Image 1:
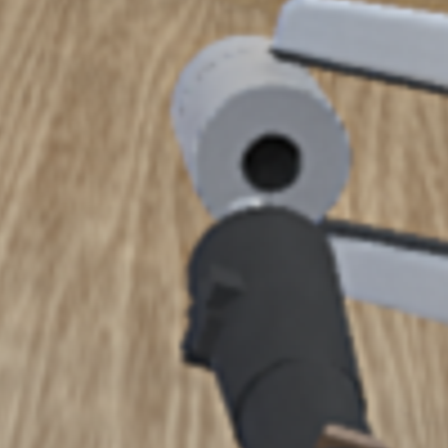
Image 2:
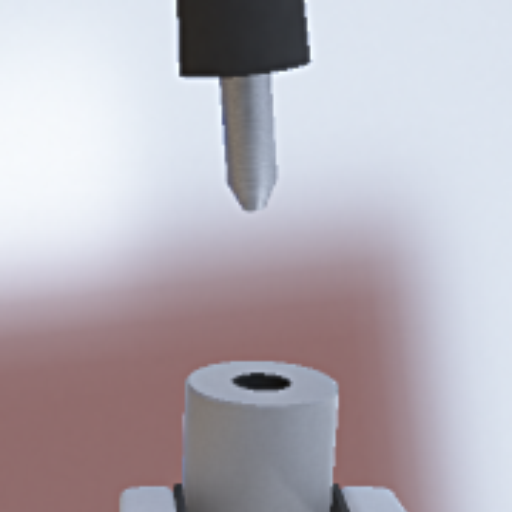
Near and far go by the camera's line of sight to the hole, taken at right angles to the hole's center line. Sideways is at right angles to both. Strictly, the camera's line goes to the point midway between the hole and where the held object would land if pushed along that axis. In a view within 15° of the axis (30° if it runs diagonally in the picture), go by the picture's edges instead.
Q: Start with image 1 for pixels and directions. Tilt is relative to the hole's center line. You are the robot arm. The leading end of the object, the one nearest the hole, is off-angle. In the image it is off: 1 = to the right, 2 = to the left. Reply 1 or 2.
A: 1
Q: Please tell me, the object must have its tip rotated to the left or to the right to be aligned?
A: To the left.
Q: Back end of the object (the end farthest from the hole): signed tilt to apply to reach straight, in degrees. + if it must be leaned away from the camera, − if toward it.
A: -6°
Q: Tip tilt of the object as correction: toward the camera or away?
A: As correction, the tip should be tilted 6° away from the camera.
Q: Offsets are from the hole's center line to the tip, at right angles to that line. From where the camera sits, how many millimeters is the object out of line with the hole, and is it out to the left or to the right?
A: 5.3 mm, to the left
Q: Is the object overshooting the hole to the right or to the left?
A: left
